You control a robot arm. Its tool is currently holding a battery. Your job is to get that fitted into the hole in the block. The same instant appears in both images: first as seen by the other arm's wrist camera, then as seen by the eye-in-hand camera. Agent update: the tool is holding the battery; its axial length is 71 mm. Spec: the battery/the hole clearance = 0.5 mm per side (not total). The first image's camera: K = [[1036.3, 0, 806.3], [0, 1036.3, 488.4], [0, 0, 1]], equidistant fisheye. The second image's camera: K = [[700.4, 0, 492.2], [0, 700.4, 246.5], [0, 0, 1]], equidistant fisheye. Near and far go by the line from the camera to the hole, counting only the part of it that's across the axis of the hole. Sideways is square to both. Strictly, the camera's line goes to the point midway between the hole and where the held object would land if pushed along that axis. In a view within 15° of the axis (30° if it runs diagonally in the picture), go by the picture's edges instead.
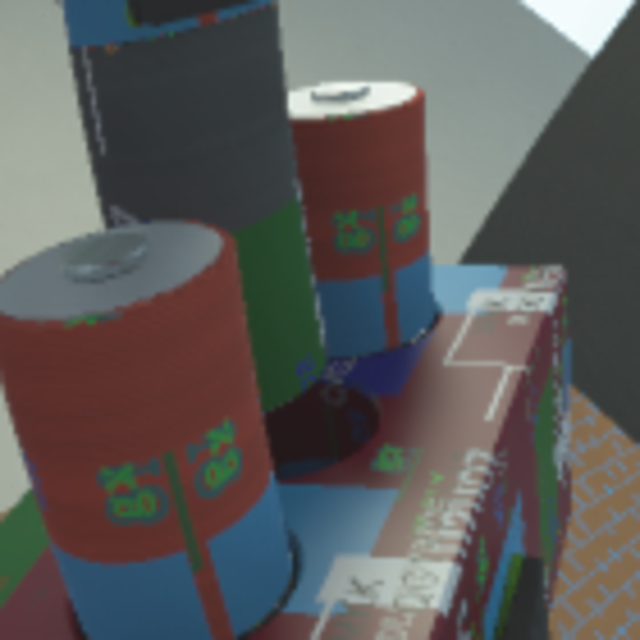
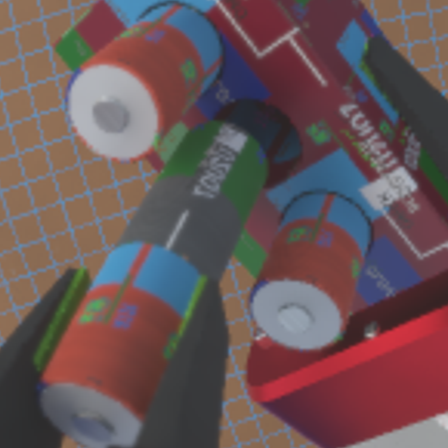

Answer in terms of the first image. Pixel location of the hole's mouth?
[282, 424]
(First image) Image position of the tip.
[238, 375]
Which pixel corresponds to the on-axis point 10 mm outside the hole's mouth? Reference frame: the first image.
[269, 341]
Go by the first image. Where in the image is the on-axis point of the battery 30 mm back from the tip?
[185, 113]
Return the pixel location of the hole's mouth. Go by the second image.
[253, 145]
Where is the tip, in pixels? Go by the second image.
[223, 160]
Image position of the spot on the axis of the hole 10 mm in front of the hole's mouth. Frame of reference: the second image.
[238, 167]
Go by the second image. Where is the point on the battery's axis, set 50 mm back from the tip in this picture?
[137, 328]
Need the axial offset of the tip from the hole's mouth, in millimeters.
4.9 mm
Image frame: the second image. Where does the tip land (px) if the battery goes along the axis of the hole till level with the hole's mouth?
[230, 150]
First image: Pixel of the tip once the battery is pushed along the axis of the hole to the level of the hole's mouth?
[245, 413]
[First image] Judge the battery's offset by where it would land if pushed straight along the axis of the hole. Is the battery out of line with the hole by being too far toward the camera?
No
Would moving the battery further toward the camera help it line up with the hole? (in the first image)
Yes
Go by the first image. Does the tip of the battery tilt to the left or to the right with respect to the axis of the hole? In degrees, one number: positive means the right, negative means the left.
+3
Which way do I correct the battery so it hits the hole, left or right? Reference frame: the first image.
right
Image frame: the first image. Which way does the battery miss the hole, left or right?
left
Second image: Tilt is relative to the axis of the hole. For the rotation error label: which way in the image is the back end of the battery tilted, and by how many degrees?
Right, 3°
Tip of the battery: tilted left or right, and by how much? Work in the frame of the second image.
Left by 3°
